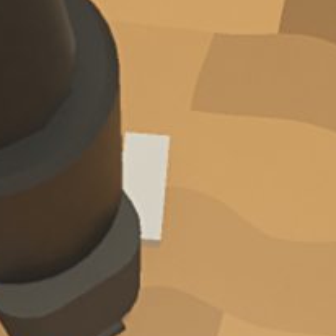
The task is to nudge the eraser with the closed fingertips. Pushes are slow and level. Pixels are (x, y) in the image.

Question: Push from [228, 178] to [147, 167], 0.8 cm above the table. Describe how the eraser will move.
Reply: It slides, and turns counterclockwise by about 25° (seen from above).
